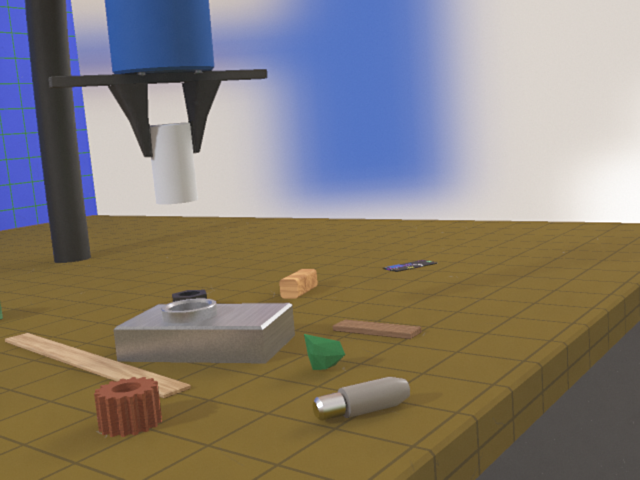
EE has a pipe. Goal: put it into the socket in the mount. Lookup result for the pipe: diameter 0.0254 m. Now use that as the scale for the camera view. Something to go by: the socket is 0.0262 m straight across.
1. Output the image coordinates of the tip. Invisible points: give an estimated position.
(177, 201)

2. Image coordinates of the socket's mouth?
(188, 305)

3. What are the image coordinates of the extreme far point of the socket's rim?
(188, 300)

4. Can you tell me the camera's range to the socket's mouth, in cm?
47.1 cm

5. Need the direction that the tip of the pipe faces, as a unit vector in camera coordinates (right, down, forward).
[0.07, 0.98, 0.19]

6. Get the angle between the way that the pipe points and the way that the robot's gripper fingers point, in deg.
1°

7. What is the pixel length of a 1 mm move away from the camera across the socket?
0.4

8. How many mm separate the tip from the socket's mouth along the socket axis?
65 mm

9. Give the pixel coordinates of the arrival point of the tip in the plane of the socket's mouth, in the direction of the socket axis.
(188, 305)

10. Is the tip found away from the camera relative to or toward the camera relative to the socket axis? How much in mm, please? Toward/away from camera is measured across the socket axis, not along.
Can't tell exactly from this view: somewhere between 5 mm toward and 7 mm away. I'd look again from closer, or from another side.

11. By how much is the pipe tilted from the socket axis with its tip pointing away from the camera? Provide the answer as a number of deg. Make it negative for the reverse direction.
2

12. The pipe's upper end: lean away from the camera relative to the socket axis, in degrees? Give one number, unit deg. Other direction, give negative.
-2

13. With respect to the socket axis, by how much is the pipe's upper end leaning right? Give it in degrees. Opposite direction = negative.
0

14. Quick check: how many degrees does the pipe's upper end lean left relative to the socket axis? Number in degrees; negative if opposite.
0
